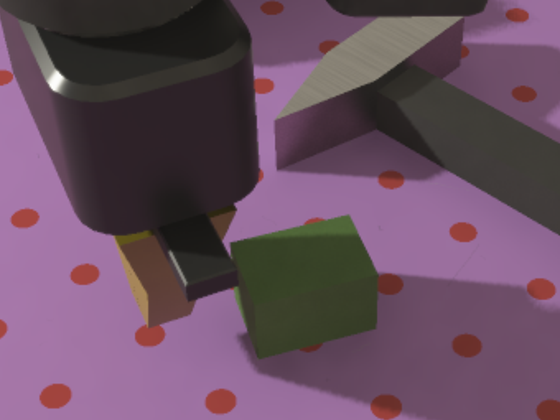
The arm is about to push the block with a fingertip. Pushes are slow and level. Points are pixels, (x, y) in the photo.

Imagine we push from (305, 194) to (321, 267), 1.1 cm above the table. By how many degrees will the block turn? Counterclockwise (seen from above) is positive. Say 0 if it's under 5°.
-24
